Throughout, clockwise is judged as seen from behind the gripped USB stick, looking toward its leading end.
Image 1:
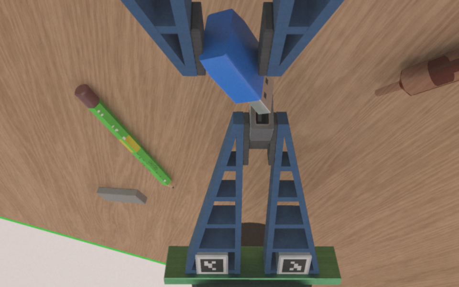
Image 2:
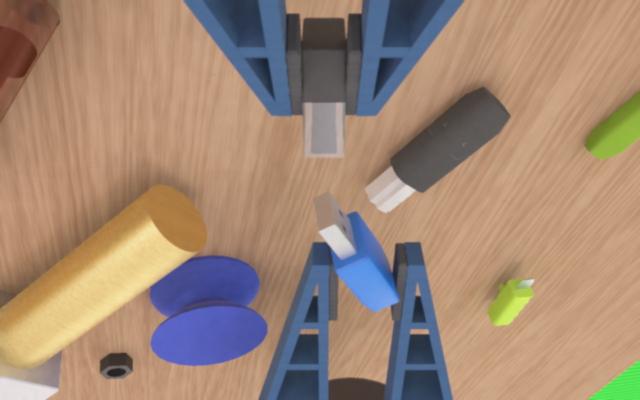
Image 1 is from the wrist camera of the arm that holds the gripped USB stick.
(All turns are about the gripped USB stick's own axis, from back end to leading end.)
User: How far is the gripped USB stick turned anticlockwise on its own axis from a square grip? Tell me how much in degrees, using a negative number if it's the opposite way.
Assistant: -8.4

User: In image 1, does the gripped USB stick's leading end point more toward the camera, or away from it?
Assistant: Away
